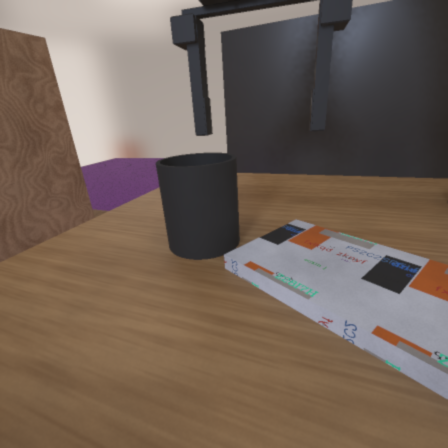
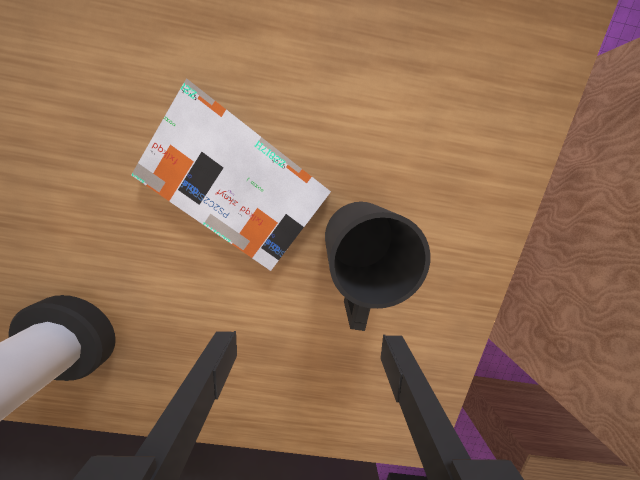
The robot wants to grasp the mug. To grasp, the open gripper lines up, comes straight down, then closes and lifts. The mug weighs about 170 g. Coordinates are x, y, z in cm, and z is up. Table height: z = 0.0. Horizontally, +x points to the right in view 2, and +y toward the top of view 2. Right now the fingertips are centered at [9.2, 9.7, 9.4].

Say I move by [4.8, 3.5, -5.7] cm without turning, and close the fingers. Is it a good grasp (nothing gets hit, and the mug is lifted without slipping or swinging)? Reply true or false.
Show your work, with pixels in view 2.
Open fingertips: [309, 263] and [421, 267]
Their height above the table: 3.7 cm
Way in: clear.
The fingers overlap it by 4.3 cm from their tips.
Width at the pads: 6.5 cm
Once gripped, the pads press on it about 10° from head-on.
Weight: about 170 g
Center of mass: [364, 252], 1.2 cm horizontally from the middle of where it's gripped
The pads can hold that.
Answer: true

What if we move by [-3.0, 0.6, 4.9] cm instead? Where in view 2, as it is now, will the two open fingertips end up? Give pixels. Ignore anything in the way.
[138, 401] and [347, 404]

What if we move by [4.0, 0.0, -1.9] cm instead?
[299, 326] and [428, 329]
